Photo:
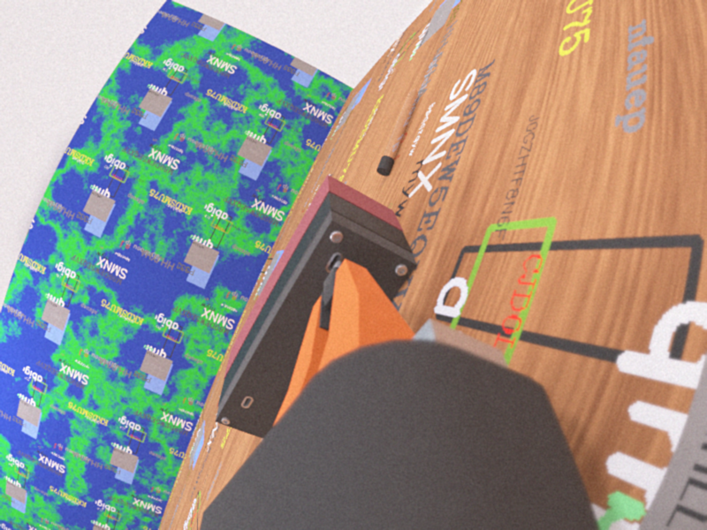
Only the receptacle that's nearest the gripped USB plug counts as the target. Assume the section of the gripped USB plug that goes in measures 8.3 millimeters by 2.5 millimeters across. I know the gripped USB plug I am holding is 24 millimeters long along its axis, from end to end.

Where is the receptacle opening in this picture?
(334, 262)

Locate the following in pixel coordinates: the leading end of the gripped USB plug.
(335, 268)

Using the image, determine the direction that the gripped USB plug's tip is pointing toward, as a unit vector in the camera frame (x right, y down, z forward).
[-0.01, -0.54, 0.84]

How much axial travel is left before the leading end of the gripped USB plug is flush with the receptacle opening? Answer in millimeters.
4 mm

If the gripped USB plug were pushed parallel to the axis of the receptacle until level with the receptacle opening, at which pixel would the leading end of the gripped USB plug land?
(335, 264)

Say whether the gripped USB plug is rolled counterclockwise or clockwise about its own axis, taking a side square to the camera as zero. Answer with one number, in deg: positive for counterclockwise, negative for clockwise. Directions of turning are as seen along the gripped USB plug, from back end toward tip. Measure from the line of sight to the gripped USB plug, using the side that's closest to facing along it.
-27.4

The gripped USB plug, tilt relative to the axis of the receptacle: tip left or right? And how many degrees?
3.5° right
